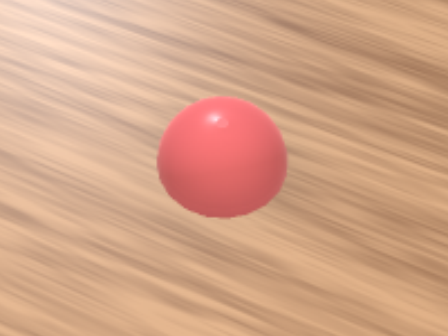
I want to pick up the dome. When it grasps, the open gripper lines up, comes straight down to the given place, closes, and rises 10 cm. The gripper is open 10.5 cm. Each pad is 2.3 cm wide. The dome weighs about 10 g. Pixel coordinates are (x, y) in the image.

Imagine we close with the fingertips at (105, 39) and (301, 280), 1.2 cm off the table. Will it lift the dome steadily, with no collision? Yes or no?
No
